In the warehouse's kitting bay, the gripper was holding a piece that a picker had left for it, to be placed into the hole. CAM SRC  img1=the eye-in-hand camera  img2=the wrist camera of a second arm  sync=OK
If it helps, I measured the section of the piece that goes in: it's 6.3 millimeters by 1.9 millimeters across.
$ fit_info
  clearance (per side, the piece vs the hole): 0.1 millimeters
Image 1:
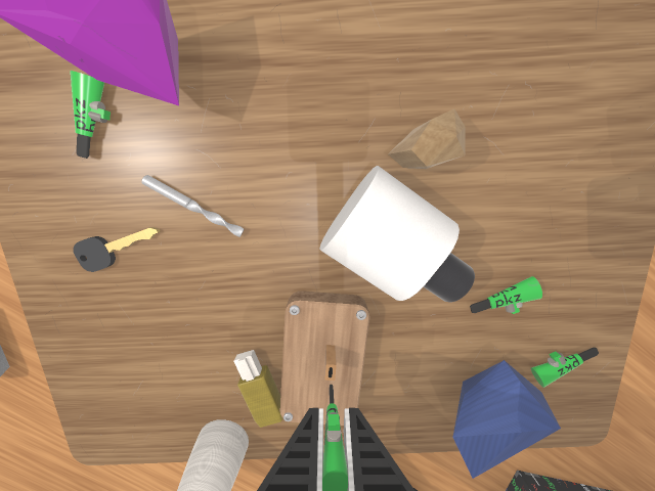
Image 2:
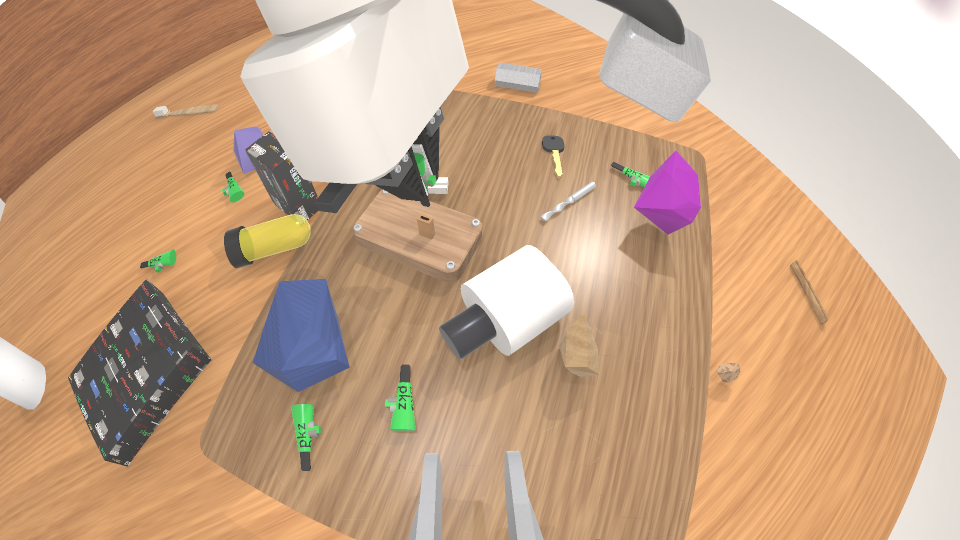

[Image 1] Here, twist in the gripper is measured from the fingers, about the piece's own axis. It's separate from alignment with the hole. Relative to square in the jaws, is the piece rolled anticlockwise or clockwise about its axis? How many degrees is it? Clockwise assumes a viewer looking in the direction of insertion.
0.1 degrees clockwise

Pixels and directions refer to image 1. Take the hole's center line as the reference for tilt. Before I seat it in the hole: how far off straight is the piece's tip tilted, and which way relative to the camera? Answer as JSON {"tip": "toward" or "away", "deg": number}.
{"tip": "toward", "deg": 6.3}

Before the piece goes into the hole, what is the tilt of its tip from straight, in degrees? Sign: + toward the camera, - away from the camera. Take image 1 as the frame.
+6.3°

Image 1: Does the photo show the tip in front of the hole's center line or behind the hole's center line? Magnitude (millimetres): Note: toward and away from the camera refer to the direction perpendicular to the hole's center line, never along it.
2.5 mm in front

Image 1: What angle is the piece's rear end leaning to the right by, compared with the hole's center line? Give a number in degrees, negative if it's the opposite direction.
+1.0
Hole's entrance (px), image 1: [330, 372]
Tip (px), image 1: [331, 387]
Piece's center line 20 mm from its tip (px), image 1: [332, 428]
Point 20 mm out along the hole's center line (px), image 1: [331, 402]
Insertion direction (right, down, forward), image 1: [-0.01, -0.24, 0.97]
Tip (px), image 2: [426, 205]
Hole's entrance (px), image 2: [424, 218]
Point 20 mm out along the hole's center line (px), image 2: [421, 198]
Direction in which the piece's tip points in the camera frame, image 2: [0.10, 0.53, 0.84]
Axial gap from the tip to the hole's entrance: 13.8 mm
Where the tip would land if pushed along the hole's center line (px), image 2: [428, 219]
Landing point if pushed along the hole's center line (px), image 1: [330, 368]

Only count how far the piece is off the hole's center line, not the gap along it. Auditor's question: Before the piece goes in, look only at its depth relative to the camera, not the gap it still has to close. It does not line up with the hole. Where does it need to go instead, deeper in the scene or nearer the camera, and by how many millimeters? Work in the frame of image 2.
Deeper in the scene, 1.3 mm

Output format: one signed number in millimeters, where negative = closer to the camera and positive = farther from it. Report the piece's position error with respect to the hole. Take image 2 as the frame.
-1.3
